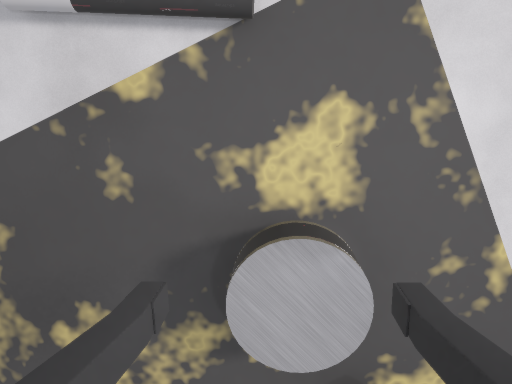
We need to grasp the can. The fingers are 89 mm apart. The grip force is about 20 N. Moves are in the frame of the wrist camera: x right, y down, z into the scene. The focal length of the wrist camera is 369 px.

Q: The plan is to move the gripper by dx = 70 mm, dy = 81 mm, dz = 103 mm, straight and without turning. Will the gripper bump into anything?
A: Yes.
